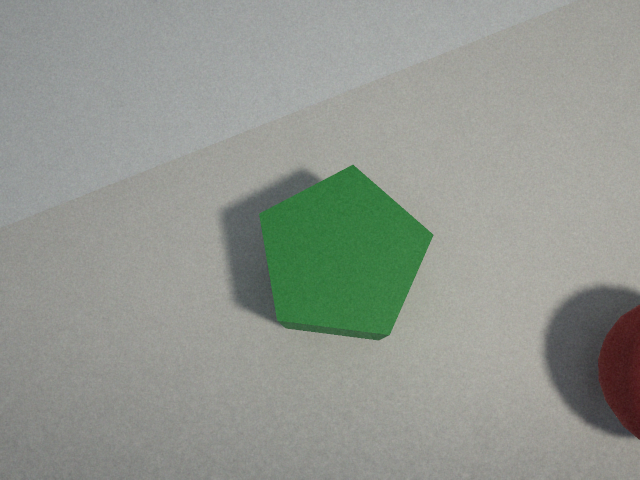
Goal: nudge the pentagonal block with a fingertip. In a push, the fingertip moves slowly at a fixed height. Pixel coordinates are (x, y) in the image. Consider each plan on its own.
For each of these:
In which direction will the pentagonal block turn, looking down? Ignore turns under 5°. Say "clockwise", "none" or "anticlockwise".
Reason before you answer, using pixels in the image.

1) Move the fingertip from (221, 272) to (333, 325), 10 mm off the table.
Center of mass: (340, 262)
Looking along the push, its line passes 23 mm right of the center of mass.
Pushing on the right turns it counterclockwise.
Answer: anticlockwise

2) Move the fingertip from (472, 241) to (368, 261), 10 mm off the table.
Center of mass: (340, 262)
The line of the push goes through the center of mass.
That leaves almost no lever to turn it.
Answer: none

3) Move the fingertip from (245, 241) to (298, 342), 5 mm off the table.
Center of mass: (340, 262)
Looking along the push, its line passes 29 mm right of the center of mass.
Pushing on the right turns it counterclockwise.
Answer: anticlockwise
